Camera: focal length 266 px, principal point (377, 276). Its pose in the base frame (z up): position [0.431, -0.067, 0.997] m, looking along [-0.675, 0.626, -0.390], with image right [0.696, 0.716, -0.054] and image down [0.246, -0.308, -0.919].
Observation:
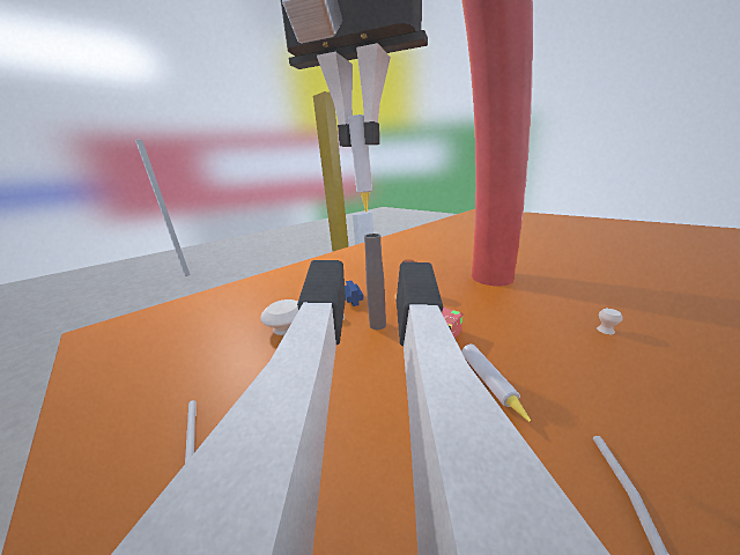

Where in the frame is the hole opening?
(372, 235)
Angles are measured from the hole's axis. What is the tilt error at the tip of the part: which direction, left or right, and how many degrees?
Right, 2.0°
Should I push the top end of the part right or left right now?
Right
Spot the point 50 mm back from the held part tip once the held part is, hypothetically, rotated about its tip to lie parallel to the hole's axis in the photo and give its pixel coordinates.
(363, 160)
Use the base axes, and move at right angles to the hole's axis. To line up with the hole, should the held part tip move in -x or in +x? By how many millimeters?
-x, 5.6 mm
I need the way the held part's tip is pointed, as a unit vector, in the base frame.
[0.03, 0.02, -1.00]
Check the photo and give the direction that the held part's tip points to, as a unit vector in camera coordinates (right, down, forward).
[0.09, 0.92, 0.38]
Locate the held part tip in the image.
(366, 212)
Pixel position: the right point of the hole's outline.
(379, 235)
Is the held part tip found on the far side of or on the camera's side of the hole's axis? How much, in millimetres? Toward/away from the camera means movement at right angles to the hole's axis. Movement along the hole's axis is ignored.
Unclear from this view: somewhere between 22.0 mm to the camera's side and 0.0 mm. A closer look or another angle would help.
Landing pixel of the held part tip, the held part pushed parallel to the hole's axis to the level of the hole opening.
(368, 238)
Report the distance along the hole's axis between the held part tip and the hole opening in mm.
28.4 mm
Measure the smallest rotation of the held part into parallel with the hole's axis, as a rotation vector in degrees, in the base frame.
[-1, 2, 0]
